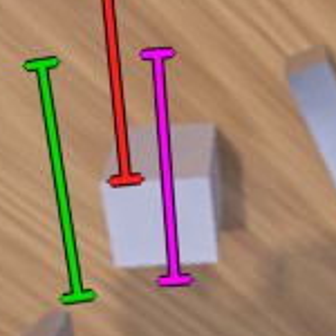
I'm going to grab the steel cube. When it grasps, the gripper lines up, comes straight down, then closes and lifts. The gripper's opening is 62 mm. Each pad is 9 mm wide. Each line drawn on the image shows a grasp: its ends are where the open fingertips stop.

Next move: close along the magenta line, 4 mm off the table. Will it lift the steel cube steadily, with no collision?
Yes.
